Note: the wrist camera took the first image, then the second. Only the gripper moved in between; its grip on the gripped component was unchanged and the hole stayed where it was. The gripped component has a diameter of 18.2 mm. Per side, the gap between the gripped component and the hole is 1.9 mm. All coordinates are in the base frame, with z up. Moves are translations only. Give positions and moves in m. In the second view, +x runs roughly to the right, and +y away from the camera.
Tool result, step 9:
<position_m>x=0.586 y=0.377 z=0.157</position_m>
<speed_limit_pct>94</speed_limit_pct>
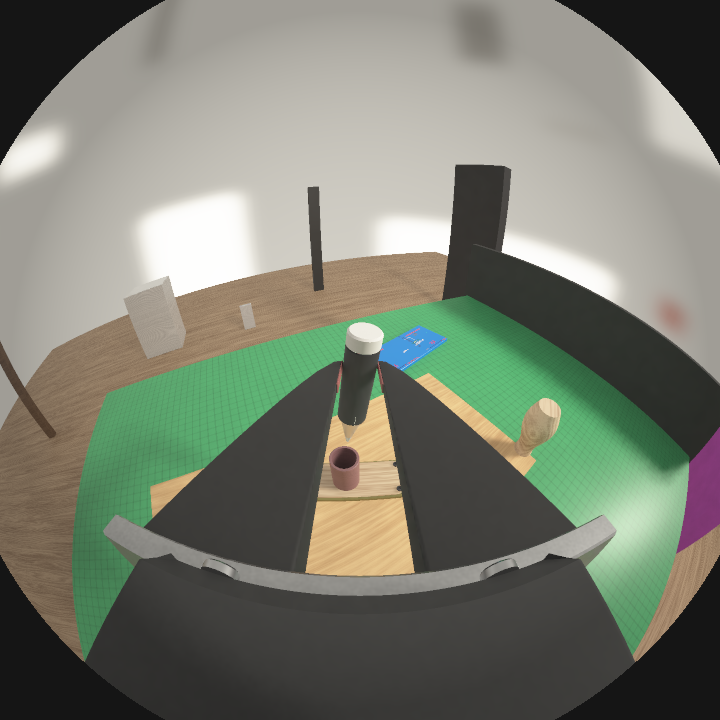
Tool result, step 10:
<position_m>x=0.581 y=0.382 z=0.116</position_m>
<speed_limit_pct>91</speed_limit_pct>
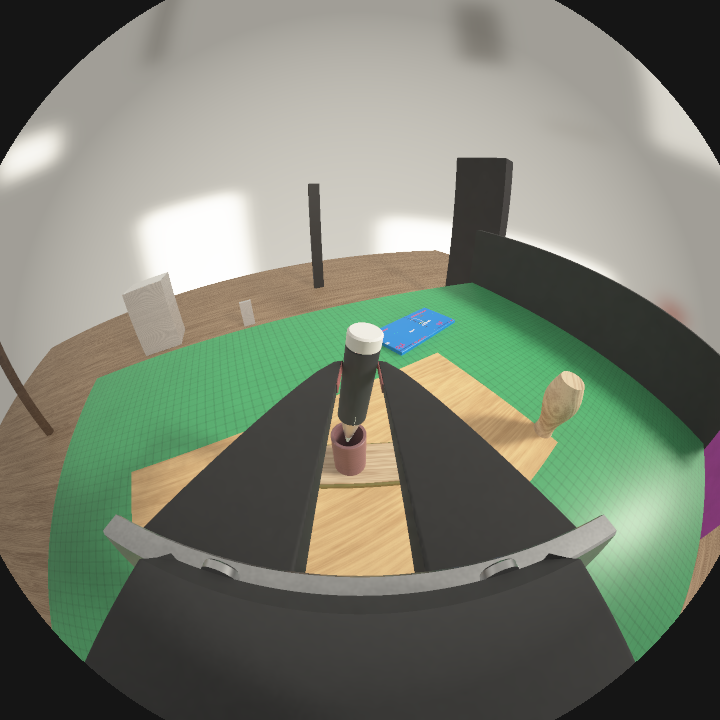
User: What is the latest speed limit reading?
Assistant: 91%

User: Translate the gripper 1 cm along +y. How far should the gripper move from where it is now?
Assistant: x=0.000 y=0.010 z=0.000
